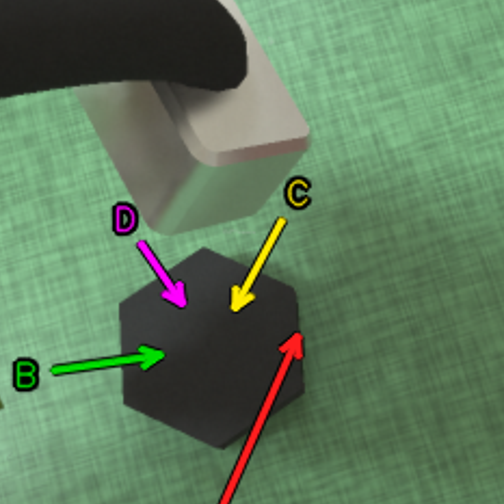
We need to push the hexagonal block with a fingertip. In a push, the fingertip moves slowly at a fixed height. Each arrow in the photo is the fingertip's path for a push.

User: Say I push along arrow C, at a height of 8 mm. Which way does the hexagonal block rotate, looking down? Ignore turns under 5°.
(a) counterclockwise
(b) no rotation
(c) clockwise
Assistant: b
